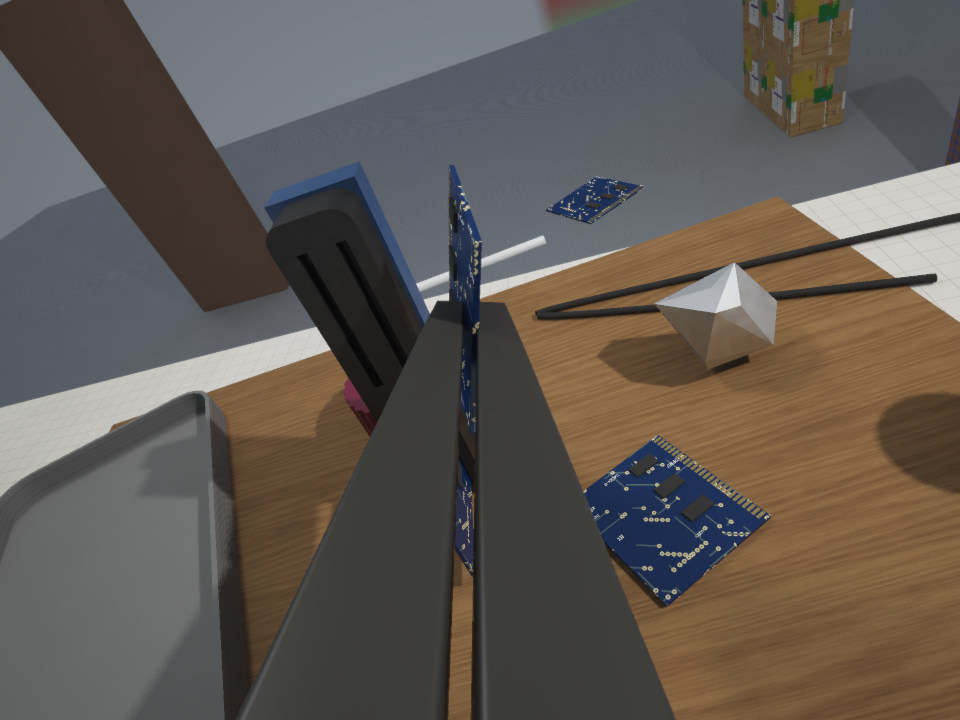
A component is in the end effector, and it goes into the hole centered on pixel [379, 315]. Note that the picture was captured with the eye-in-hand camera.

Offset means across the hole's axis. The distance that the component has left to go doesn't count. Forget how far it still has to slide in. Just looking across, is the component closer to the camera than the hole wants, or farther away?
closer
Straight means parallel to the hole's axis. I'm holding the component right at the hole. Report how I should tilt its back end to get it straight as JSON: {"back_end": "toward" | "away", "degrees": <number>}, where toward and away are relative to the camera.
{"back_end": "away", "degrees": 2}
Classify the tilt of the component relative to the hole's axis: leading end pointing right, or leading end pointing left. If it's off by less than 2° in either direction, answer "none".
Left
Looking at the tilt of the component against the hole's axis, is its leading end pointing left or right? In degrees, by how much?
6° left
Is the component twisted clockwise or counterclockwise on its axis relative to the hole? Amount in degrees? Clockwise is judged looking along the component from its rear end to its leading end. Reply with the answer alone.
20° clockwise
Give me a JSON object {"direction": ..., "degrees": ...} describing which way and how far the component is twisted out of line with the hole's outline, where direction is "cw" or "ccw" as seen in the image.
{"direction": "cw", "degrees": 20}
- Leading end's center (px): (451, 254)
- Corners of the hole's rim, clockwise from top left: (335, 243), (345, 240), (417, 375), (407, 377)
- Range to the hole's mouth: 18.9 cm
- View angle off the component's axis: 27°
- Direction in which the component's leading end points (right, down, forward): [-0.16, -0.60, 0.78]
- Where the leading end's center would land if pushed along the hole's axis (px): (451, 252)
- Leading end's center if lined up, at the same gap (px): (379, 318)
